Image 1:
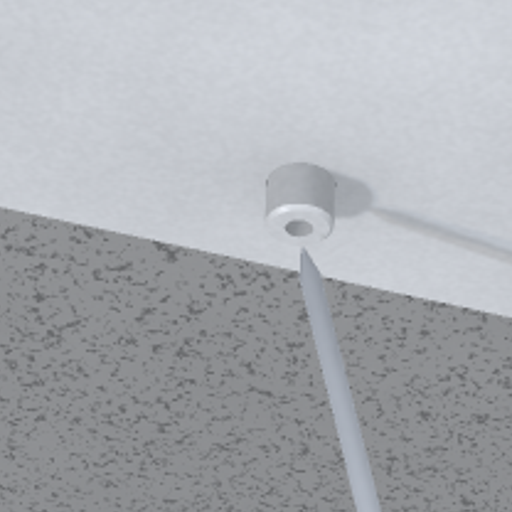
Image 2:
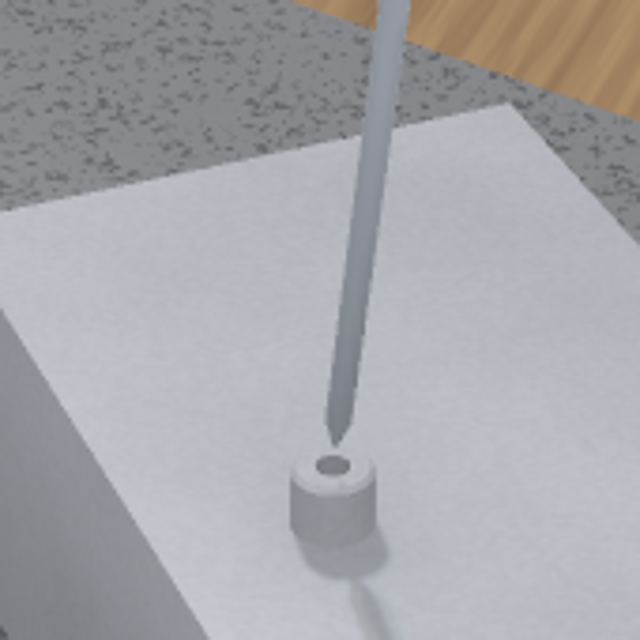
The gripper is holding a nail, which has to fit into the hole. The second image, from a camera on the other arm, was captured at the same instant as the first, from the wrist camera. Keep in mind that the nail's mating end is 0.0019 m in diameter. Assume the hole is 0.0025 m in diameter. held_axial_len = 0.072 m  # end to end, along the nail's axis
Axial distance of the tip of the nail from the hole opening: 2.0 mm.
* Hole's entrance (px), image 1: (299, 228)
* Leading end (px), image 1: (302, 248)
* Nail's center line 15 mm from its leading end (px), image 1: (341, 400)
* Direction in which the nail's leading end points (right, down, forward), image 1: [-0.19, -0.89, 0.40]
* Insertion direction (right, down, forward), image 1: [0.06, -0.87, 0.50]
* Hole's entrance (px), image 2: (333, 465)
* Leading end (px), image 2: (335, 446)
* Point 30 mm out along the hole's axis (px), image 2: (334, 92)
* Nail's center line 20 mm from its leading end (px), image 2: (361, 251)
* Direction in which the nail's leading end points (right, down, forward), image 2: [-0.07, 0.57, 0.82]
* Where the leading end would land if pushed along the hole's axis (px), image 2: (334, 469)
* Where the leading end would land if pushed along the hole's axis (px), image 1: (303, 229)
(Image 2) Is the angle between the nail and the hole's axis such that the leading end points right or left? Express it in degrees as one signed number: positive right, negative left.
-5
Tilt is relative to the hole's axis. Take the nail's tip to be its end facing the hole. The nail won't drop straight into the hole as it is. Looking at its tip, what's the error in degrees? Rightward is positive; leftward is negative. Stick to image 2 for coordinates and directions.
-5°
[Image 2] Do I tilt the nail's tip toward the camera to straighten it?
Yes.
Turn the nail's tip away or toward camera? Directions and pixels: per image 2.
toward
